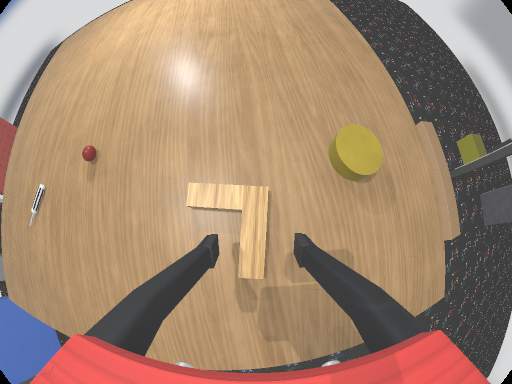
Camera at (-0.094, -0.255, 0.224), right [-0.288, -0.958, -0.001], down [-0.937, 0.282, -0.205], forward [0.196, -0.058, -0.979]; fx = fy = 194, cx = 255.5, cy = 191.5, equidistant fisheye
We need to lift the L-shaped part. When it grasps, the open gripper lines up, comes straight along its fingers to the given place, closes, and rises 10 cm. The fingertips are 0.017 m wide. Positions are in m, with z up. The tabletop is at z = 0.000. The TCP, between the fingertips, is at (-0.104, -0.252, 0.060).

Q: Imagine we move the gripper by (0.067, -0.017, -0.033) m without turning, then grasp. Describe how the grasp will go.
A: The fingers miss it, and close on air.

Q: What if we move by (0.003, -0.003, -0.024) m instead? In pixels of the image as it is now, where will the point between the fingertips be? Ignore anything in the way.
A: (258, 239)

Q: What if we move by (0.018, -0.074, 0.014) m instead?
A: (334, 196)
